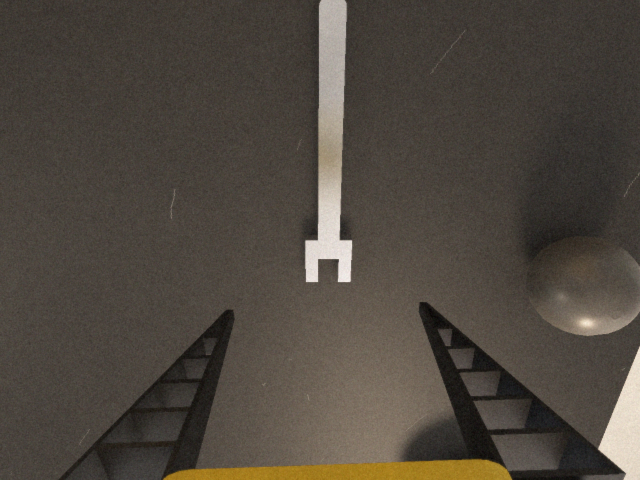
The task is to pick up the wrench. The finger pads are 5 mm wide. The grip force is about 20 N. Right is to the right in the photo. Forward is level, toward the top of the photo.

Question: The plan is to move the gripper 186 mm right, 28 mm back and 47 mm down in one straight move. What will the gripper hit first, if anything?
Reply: The ball
